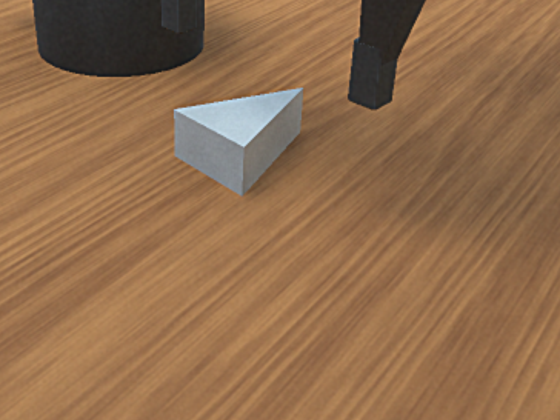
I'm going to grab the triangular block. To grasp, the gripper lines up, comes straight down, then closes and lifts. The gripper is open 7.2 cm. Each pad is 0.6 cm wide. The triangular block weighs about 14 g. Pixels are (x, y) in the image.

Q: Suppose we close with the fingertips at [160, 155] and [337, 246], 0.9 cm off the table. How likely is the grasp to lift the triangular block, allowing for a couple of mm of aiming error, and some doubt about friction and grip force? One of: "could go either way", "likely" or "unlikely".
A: unlikely
